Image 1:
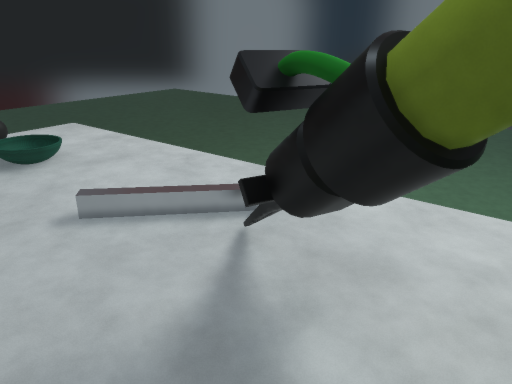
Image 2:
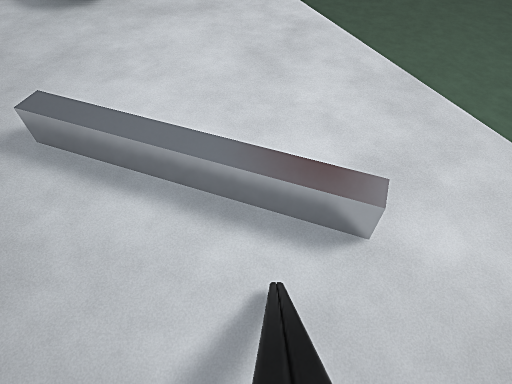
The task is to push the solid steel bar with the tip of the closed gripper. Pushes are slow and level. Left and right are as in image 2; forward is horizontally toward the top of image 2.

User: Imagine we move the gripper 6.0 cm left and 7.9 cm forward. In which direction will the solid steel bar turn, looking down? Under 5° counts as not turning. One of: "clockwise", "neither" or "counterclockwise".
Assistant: neither

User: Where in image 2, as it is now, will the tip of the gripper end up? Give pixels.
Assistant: (166, 155)
